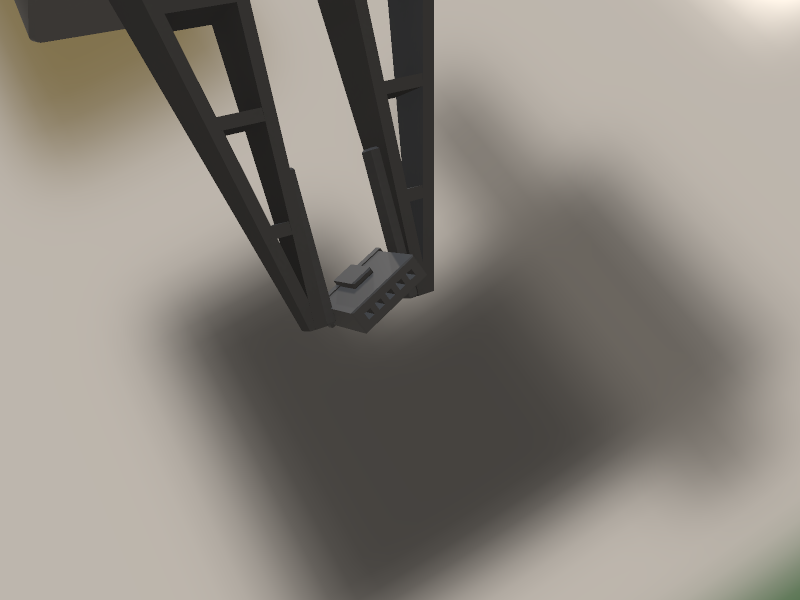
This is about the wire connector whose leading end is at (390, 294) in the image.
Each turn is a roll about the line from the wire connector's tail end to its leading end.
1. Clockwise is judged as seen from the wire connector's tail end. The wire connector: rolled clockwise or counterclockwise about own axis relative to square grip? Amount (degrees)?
25° clockwise
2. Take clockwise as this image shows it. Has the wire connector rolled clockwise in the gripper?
No
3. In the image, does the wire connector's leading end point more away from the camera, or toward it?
Toward
